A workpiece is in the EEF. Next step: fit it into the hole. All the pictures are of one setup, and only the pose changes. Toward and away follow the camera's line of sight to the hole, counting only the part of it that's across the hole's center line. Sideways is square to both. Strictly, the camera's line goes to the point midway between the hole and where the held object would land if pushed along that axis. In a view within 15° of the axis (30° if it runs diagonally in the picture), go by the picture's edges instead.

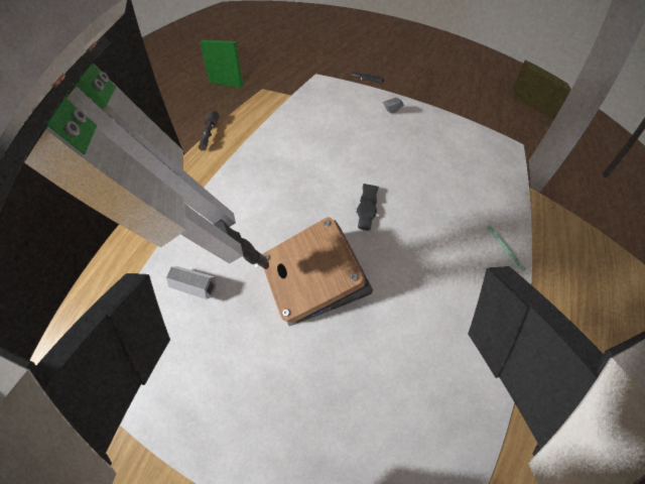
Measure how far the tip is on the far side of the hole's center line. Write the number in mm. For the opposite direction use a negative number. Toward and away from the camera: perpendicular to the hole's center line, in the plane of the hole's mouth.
1
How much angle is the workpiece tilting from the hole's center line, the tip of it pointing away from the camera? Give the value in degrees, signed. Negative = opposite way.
-2

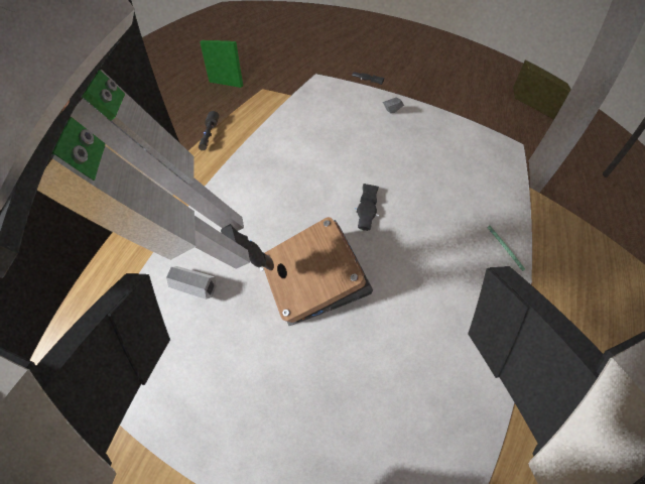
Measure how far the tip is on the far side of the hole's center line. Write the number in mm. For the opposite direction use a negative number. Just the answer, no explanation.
0
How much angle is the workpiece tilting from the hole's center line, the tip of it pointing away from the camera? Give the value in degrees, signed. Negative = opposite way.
0

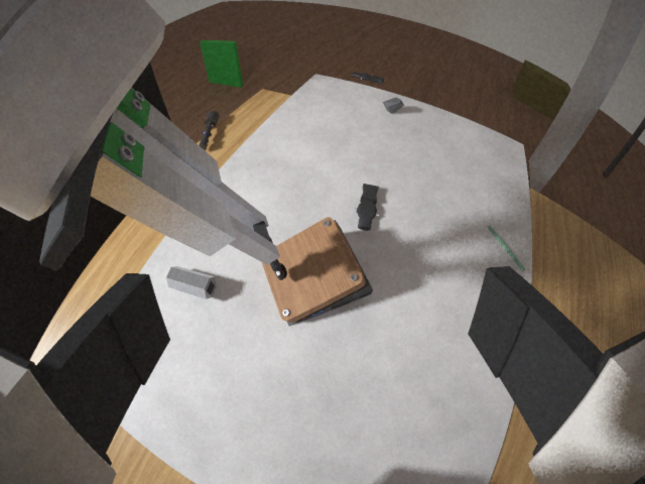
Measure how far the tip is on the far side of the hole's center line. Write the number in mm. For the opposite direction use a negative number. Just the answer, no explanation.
-5
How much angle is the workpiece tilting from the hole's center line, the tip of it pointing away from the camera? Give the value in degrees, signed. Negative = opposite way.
3

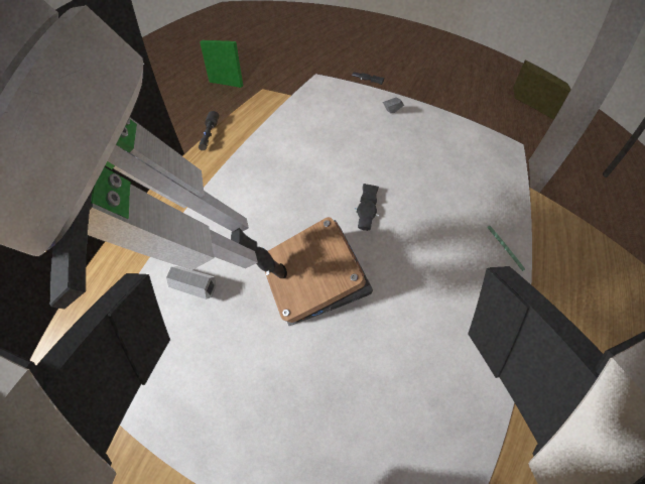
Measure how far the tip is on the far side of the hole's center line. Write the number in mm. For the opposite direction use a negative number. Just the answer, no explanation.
-2
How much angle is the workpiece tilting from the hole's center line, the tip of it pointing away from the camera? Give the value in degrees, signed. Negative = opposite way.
-17

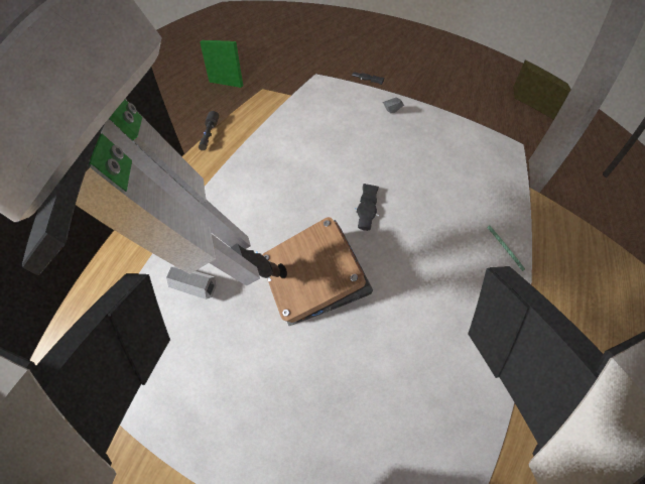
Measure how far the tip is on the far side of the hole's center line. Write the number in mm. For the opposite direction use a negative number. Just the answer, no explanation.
1
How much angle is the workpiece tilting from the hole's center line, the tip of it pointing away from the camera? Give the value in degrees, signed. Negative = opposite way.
4

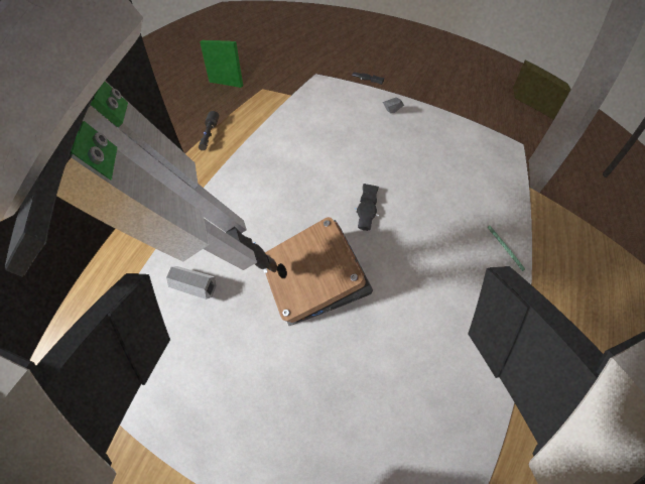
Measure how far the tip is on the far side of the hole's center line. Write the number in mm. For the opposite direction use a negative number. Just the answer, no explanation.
0
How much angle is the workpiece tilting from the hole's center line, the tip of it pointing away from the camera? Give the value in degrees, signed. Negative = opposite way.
0
